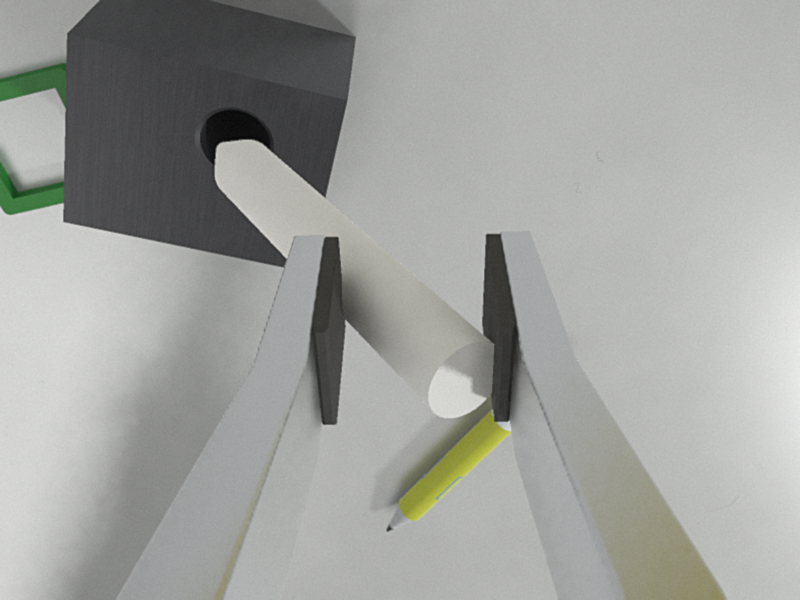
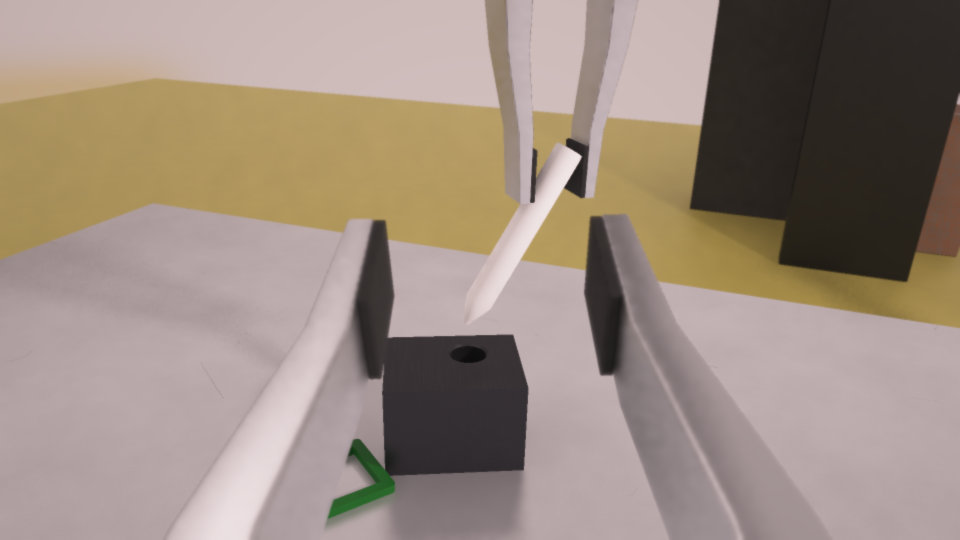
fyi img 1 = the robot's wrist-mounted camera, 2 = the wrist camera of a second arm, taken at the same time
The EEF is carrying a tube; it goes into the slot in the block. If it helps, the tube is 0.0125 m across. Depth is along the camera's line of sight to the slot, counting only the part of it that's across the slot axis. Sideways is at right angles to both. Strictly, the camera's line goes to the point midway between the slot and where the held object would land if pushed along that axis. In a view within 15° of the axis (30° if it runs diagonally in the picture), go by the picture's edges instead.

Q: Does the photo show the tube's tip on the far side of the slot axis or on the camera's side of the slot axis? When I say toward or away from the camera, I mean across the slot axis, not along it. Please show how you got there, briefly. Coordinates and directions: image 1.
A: Image 1: tip at (223, 149), slot at (234, 144)
Image 2: tip at (465, 323), slot at (468, 352)
Let g be the gap along the axis, d the offset away from image 1's camera, and s the offset to the right in image 1
s ≈ -1.8 mm
In image 1 it looks 1.9 mm out along the axis: 0.46 g + 0.89 d + 0.01 s = 1.9
In image 2 it looks 13.3 mm out along the axis: 0.87 g - 0.49 d - 0.05 s = 13.3
Solving: g = 12.7 mm, d = -4.4 mm
=> camera's side
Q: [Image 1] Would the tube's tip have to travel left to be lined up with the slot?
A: no
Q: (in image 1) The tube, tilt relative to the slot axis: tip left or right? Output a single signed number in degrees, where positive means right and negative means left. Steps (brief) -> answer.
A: Tip at (223, 149)
50 mm back along its center line: (334, 254)
If it were straight, that would be at (170, 285)
The difference has a component of 141.9 px right
At about 6.1 px/mm, that's 141.9 / 6.1 = 23.3 mm
Its tail end leans asin(23.3 / 50) = 28° that way, so its tip points left
=> -28
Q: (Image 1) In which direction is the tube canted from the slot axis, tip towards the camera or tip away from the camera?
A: away
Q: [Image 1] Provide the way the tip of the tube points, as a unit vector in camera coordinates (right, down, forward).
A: [-0.52, -0.48, 0.70]
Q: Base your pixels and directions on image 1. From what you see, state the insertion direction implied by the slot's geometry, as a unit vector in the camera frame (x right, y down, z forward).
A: [0.00, -0.58, 0.81]
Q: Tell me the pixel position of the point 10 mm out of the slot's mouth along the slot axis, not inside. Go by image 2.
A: (468, 333)
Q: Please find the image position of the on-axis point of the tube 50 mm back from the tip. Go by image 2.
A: (523, 227)
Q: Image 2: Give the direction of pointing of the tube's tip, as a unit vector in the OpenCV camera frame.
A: [-0.51, 0.85, 0.15]
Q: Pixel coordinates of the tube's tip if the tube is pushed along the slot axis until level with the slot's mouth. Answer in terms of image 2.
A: (465, 347)
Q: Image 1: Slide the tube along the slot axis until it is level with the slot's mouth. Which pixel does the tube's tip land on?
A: (233, 124)
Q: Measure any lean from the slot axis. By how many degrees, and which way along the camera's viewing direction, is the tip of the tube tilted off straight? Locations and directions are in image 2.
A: 13° toward the camera
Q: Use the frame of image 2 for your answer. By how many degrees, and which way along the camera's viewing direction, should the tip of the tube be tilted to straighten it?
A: 13° away from the camera
